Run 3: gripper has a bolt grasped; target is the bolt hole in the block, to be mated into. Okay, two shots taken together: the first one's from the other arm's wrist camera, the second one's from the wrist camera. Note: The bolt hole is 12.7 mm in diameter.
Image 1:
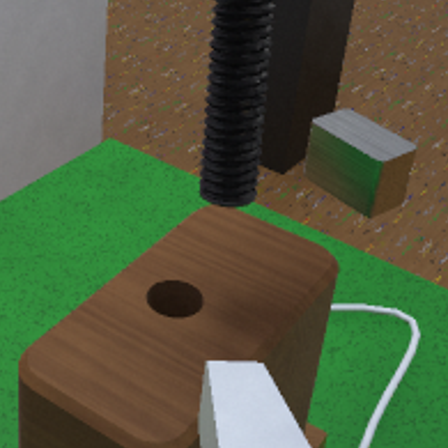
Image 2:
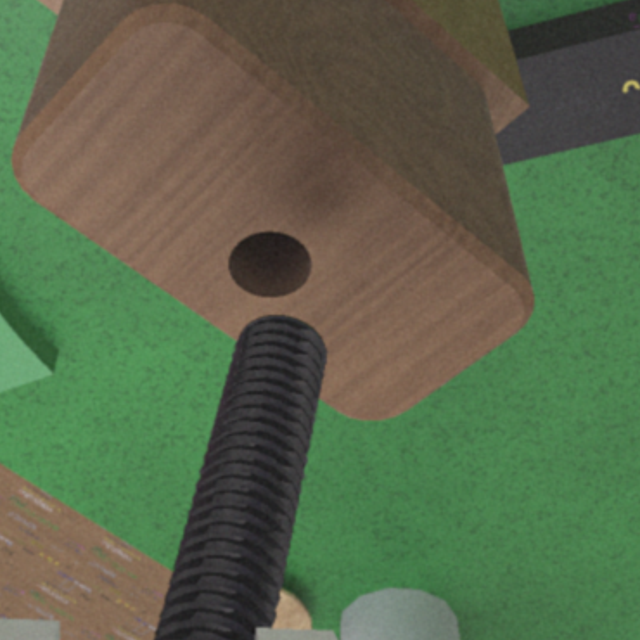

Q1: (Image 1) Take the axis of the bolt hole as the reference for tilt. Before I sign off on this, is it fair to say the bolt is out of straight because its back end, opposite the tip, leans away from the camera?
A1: Yes
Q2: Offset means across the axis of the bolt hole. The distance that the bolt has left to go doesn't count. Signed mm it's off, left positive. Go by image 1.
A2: -9 mm
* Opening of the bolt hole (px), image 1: [174, 298]
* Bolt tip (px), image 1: [227, 195]
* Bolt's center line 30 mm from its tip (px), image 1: [239, 53]
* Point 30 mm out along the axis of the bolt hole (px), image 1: [186, 183]
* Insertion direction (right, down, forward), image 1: [-0.05, 0.87, 0.49]
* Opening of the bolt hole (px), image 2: [269, 265]
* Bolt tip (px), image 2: [282, 347]
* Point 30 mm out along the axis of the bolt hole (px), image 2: [266, 403]
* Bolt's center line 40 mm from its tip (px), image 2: [223, 597]
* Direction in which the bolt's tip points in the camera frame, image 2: [0.20, -0.63, 0.75]
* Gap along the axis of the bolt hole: 28 mm
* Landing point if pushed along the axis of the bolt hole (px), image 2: [284, 220]
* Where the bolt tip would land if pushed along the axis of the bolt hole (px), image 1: [213, 303]
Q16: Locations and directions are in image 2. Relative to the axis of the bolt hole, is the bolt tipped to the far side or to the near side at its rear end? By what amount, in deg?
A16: 0°
